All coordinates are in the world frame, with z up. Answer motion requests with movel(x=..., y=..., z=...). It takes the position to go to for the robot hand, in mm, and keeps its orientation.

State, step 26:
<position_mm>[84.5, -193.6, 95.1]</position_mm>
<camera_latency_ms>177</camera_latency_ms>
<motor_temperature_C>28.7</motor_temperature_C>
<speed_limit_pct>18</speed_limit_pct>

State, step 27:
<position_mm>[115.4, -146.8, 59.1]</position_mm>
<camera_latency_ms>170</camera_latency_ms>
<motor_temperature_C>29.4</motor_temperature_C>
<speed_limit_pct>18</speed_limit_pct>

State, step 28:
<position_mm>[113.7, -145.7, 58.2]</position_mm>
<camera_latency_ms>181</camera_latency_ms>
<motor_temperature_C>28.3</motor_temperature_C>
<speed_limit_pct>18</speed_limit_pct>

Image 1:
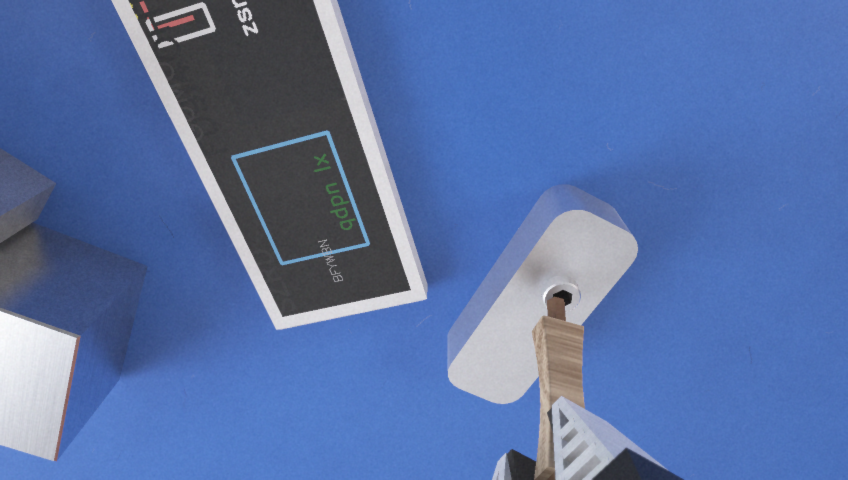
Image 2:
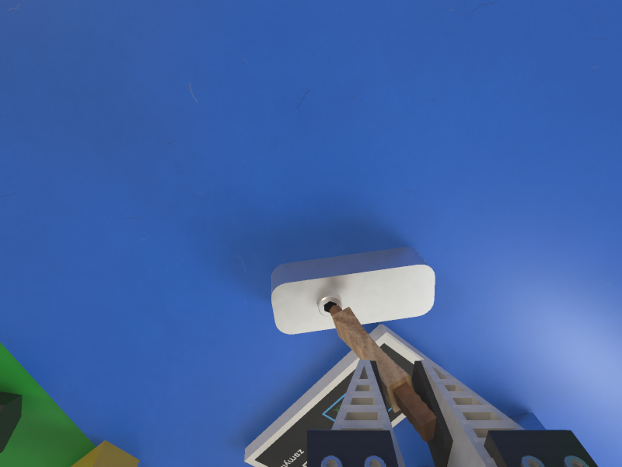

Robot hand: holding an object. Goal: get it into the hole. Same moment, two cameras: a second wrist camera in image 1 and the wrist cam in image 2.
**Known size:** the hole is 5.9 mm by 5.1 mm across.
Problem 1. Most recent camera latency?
181 ms
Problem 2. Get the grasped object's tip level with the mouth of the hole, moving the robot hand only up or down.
movel(x=113.7, y=-145.7, z=57.5)
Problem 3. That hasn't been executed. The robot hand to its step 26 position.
movel(x=84.5, y=-193.6, z=95.1)
